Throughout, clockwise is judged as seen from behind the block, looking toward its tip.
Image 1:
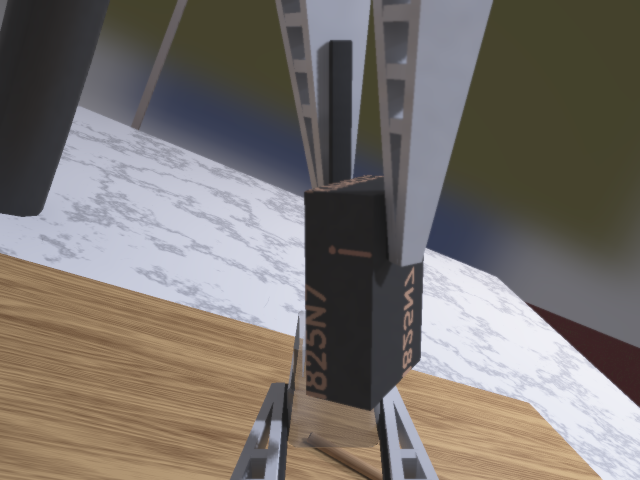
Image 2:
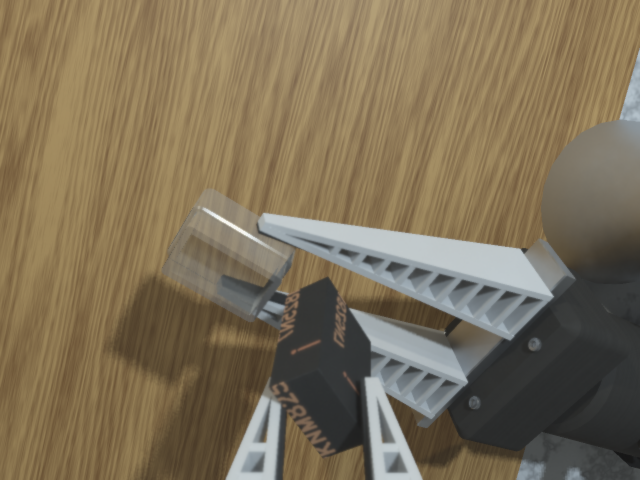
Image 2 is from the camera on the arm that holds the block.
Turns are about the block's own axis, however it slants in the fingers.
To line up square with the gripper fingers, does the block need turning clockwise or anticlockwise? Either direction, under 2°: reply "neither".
clockwise
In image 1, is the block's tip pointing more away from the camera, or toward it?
away
